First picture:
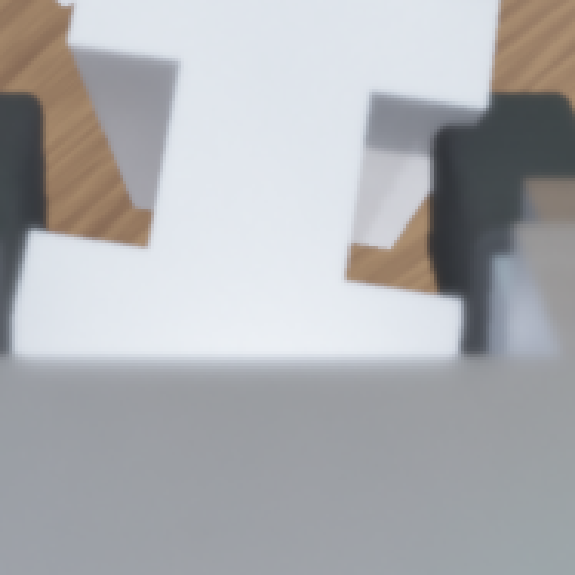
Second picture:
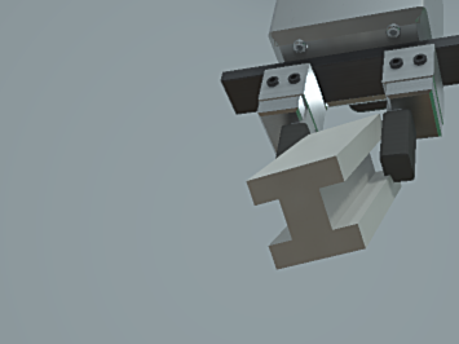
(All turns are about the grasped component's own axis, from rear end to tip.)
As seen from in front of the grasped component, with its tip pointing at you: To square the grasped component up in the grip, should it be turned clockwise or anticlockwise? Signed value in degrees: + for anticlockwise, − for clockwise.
-9
